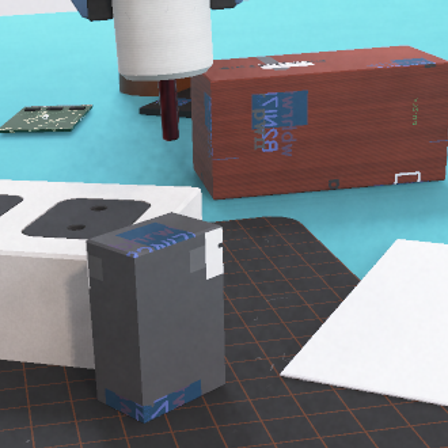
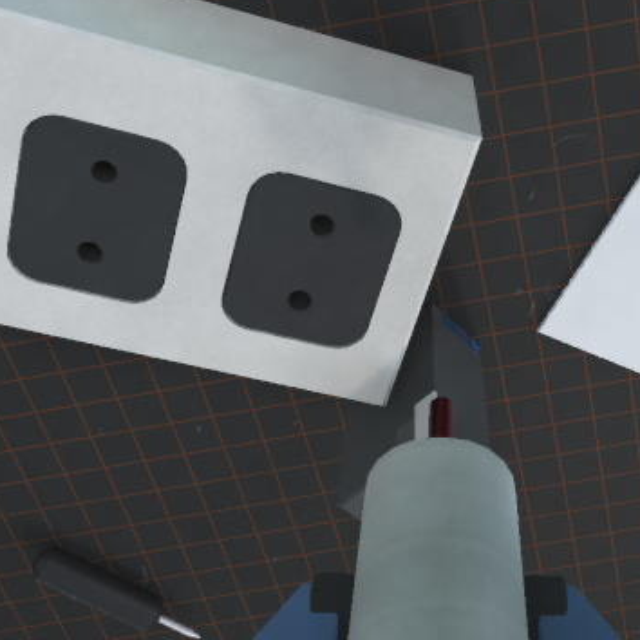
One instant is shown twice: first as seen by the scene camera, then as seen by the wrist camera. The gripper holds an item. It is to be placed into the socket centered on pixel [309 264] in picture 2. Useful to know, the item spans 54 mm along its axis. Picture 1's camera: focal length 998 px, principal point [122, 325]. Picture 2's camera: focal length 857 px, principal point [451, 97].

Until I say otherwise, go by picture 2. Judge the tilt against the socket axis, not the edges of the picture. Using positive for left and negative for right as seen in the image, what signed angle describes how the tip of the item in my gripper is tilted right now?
-2°
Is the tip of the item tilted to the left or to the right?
The tip is tilted to the right.
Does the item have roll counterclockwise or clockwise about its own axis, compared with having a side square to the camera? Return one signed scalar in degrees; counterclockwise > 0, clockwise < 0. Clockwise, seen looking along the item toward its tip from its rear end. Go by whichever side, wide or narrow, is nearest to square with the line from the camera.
0
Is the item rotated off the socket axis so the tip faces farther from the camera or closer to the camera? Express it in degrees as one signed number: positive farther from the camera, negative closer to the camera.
+1
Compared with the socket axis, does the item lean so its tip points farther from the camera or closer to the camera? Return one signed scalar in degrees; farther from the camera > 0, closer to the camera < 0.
+1
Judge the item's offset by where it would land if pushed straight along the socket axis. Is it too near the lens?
No
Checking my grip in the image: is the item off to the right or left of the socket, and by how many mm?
Right, 28 mm
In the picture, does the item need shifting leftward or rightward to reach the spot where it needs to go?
It needs shifting leftward.
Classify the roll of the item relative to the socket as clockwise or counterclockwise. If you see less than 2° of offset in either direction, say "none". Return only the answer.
Counterclockwise
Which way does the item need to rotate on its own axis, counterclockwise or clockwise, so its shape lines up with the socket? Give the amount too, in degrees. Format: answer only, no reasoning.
16° clockwise
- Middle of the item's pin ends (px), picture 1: [171, 131]
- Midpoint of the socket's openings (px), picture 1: [87, 217]
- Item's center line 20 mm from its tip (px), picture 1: [165, 55]
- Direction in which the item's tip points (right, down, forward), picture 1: [0.09, 0.92, 0.38]
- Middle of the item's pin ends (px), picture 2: [440, 445]
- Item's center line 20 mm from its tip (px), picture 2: [439, 538]
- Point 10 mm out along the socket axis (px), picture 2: [304, 294]
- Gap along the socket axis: 29 mm
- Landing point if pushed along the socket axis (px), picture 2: [437, 341]
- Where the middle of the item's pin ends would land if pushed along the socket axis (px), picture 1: [175, 235]
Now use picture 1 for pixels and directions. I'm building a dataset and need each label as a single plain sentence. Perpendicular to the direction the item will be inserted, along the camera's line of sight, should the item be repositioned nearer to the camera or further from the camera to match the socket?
It should be repositioned further from the camera.
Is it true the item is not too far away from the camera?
Yes
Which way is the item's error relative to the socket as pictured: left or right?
Right
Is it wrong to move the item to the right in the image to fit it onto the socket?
Yes
